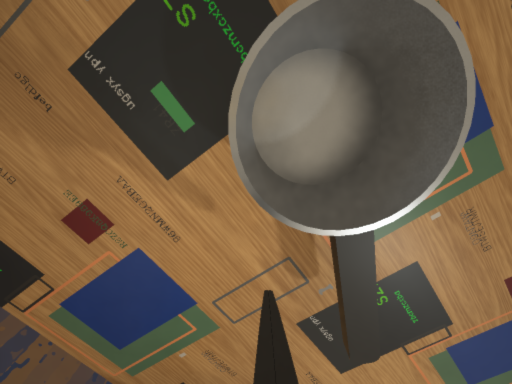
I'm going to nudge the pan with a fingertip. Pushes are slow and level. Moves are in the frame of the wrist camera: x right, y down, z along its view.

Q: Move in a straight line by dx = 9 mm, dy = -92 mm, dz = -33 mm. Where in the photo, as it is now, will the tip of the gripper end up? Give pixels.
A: [289, 141]

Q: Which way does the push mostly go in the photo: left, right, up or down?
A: up

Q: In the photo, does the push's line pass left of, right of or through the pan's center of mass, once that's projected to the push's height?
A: Left of it

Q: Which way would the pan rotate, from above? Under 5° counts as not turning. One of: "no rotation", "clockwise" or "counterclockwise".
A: clockwise

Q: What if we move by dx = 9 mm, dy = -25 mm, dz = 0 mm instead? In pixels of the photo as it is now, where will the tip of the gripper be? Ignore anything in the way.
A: [282, 257]

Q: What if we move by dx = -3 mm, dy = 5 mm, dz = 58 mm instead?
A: [261, 271]
